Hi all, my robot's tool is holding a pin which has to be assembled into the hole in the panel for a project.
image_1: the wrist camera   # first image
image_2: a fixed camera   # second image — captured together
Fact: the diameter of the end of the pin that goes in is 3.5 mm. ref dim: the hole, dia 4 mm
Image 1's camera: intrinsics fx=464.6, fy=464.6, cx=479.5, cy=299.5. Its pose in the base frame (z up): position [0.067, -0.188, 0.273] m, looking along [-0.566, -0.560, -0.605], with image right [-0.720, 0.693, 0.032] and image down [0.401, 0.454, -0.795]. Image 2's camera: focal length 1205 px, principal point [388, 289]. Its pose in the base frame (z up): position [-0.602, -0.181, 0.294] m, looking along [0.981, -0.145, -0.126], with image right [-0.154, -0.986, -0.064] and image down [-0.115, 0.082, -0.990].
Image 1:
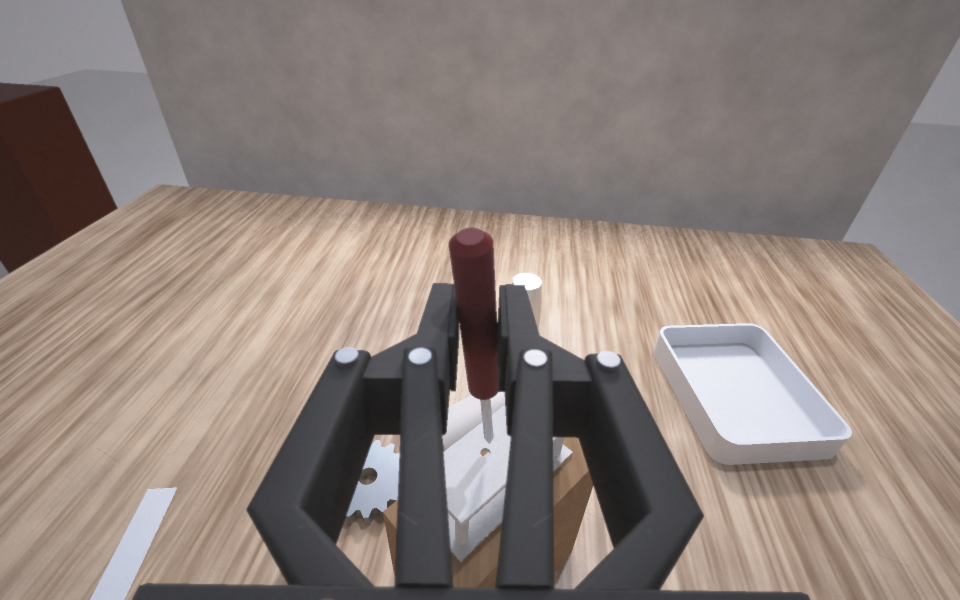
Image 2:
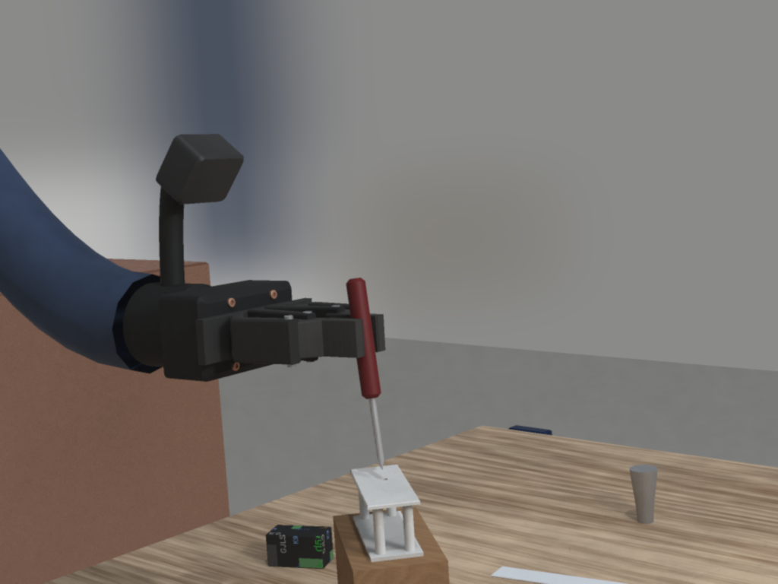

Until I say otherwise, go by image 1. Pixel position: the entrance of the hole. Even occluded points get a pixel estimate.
[485, 452]
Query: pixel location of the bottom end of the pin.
[489, 443]
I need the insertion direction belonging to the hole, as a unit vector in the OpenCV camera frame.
[-0.03, 0.80, 0.61]
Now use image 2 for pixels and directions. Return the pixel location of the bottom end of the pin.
[382, 469]
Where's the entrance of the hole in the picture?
[383, 479]
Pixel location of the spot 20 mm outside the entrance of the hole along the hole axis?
[381, 440]
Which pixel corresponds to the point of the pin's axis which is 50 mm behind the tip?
[368, 371]
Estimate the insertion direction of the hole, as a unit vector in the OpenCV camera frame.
[0.06, 0.99, 0.13]
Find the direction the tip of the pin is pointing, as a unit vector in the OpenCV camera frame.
[0.14, 0.99, -0.04]
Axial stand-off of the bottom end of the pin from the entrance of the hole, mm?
5.4 mm
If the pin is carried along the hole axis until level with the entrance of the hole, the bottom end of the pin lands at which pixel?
[382, 480]
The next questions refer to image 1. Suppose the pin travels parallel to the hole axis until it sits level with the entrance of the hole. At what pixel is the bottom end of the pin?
[488, 451]
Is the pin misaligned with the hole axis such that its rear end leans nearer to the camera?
yes
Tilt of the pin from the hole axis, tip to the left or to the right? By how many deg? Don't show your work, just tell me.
right, 4 deg
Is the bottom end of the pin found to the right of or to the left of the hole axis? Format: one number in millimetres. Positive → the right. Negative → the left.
1.2
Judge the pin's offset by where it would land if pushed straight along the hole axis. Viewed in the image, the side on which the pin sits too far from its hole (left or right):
Right
